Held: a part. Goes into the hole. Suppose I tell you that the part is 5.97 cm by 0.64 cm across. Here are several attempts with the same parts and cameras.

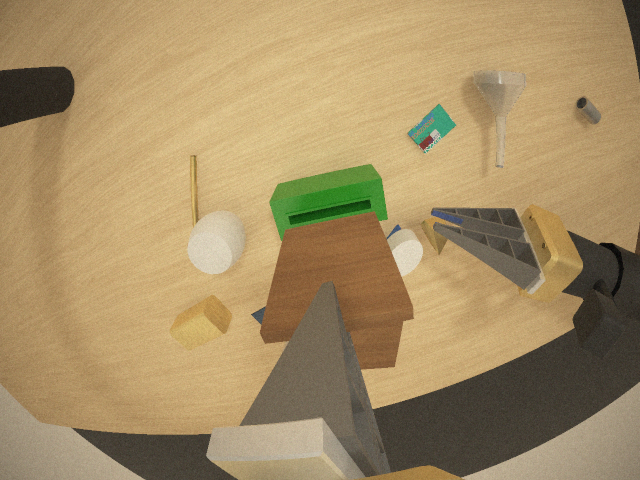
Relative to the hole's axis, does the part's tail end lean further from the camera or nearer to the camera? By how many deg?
0°
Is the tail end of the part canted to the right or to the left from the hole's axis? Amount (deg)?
0°
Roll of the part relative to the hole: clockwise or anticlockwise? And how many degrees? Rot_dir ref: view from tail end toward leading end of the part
0°
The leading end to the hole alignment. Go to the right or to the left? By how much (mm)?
0 mm
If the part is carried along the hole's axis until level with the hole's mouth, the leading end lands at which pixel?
(329, 212)

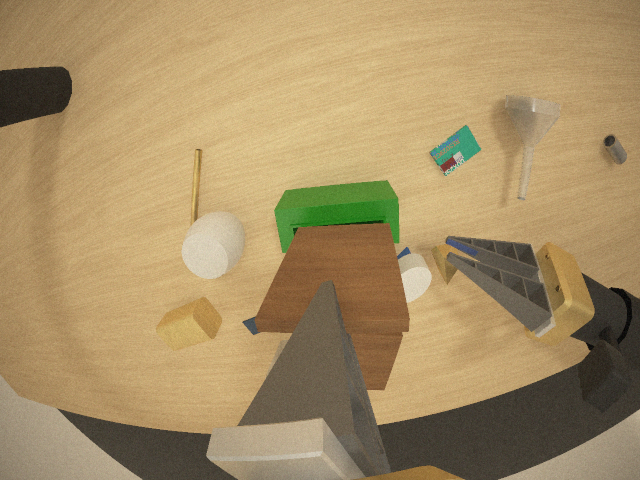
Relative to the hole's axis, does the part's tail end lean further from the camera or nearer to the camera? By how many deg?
Nearer, 1°
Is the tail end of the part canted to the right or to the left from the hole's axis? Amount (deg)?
Left, 4°
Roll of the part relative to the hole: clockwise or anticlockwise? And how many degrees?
Clockwise, 1°
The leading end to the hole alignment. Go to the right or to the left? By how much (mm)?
Left, 4 mm
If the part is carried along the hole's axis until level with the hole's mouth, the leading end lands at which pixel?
(343, 228)

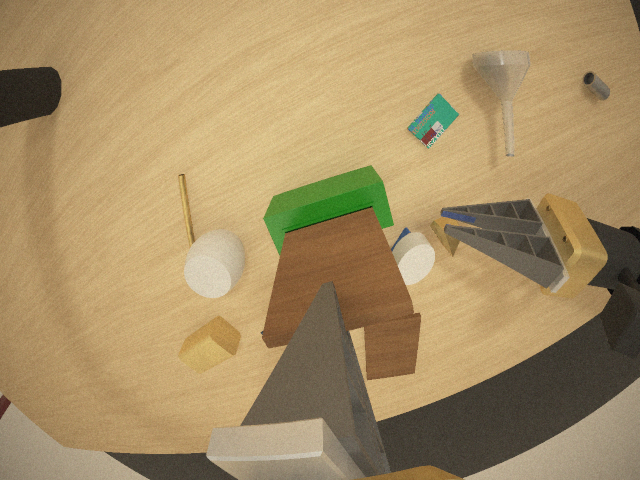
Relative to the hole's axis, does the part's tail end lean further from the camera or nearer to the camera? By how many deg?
0°
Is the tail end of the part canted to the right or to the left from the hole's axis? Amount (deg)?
0°
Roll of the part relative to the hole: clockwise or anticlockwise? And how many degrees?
0°
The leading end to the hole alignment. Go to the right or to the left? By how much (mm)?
0 mm
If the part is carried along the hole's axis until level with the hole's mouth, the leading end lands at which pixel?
(329, 223)

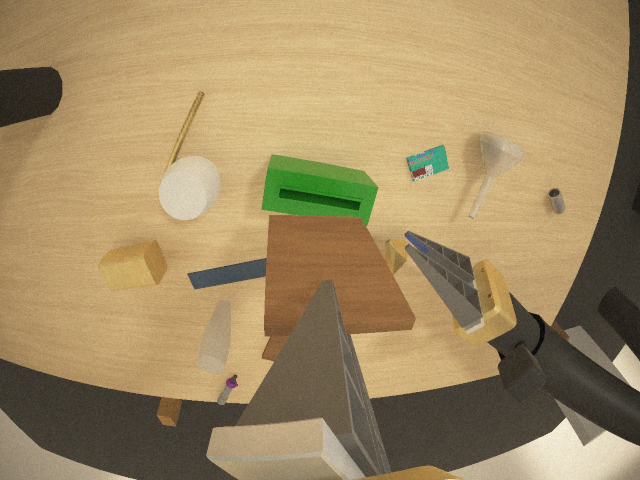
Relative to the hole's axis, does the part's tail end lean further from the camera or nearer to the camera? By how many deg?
Further, 2°
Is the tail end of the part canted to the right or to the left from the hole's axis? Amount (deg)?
Right, 1°
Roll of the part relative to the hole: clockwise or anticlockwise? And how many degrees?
Anticlockwise, 7°
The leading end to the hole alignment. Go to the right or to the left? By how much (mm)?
Right, 6 mm
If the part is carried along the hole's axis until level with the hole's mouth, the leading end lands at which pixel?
(312, 204)

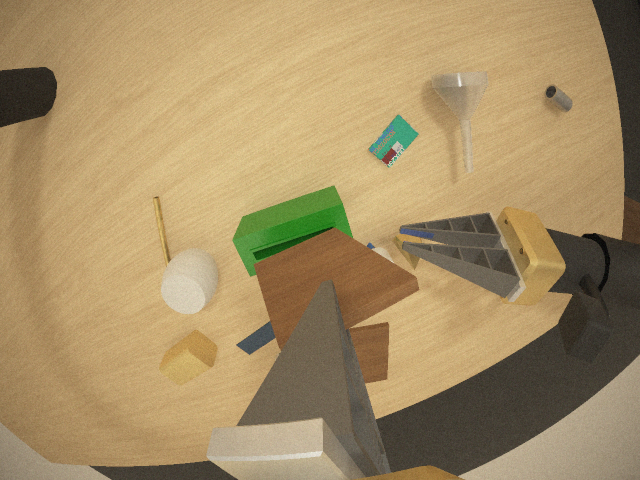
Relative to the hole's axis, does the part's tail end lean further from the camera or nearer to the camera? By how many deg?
Nearer, 11°
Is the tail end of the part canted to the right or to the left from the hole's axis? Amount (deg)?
Right, 12°
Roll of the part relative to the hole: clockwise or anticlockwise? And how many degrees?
Anticlockwise, 1°
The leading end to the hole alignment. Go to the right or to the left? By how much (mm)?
Left, 2 mm
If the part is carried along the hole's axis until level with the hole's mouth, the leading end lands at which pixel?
(296, 241)

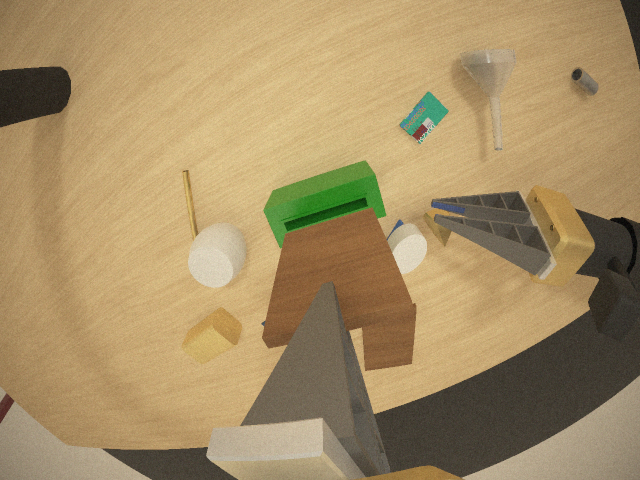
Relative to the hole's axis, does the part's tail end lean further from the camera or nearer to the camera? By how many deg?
0°
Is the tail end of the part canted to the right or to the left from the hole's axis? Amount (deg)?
0°
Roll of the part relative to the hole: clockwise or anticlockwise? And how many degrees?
0°
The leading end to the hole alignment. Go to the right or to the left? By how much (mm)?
Left, 2 mm
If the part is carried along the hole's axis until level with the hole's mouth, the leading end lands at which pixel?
(328, 215)

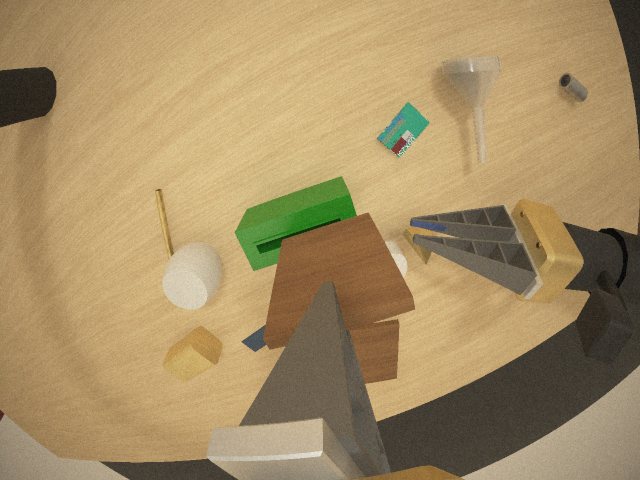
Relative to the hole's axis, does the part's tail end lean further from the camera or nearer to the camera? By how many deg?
Nearer, 2°
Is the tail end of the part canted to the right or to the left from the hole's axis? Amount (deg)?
Left, 1°
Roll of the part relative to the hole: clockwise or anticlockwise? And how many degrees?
0°
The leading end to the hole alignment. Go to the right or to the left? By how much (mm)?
Left, 19 mm
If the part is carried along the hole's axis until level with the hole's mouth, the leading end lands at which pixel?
(326, 228)

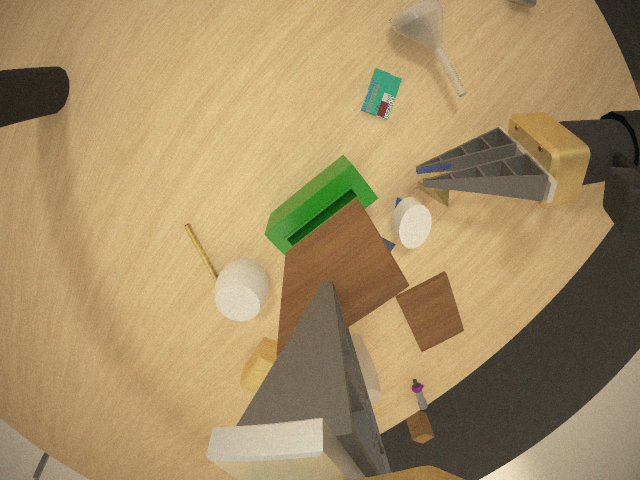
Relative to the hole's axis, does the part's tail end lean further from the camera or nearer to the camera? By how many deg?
0°
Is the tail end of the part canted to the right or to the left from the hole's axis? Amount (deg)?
0°
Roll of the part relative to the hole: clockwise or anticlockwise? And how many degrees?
0°
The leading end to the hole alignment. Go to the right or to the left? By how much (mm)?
0 mm
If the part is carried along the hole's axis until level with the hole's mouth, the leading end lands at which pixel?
(321, 217)
